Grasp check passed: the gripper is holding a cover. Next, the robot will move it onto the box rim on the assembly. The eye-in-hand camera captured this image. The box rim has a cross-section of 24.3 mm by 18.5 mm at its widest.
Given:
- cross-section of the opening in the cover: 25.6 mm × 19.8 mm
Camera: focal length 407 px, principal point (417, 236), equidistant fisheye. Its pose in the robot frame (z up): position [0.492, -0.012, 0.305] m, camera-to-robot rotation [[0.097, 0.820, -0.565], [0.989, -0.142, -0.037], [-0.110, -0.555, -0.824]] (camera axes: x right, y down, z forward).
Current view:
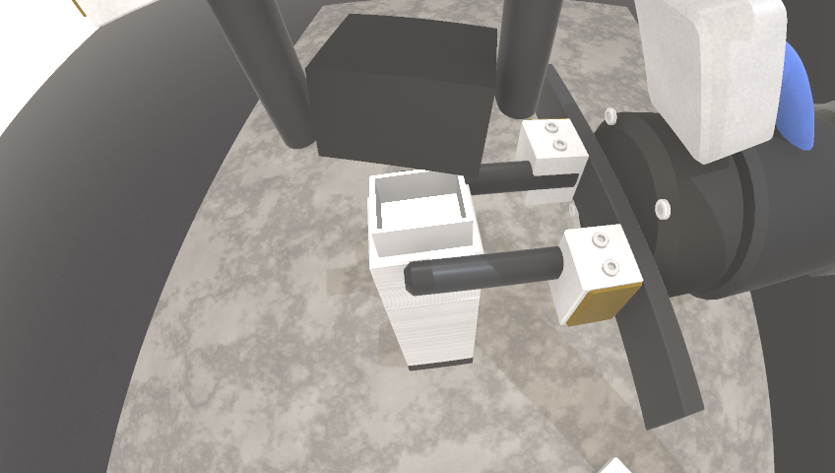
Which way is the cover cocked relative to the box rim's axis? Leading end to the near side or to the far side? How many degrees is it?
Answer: near side, 2.5 degrees
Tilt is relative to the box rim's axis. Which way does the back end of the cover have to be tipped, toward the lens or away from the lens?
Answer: Toward the lens
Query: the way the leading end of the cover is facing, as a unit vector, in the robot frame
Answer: [0.04, -0.16, -0.99]
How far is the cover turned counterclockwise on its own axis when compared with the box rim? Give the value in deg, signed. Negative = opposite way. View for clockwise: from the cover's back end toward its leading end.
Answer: -15.1
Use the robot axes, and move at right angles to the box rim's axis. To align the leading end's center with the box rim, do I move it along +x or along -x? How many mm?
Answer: -x, 3 mm
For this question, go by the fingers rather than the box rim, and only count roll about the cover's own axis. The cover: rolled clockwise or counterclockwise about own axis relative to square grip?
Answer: clockwise
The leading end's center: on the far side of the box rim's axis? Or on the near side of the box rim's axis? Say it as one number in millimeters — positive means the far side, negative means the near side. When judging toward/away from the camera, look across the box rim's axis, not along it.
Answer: -3
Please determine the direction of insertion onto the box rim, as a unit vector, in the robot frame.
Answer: [0.00, -0.02, -1.00]
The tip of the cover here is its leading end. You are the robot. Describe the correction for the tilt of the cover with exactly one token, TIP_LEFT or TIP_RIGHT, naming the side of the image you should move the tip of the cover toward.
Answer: TIP_RIGHT
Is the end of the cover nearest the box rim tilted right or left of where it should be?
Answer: left
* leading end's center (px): (408, 128)
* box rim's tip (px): (418, 196)
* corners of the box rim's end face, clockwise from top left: (369, 176), (460, 164), (473, 220), (371, 233)
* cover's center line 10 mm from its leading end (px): (409, 85)
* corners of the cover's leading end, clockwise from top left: (353, 90), (484, 106), (477, 179), (318, 157)
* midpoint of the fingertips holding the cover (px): (409, 115)
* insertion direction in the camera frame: [0.09, 0.56, 0.83]
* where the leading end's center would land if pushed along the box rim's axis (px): (419, 206)
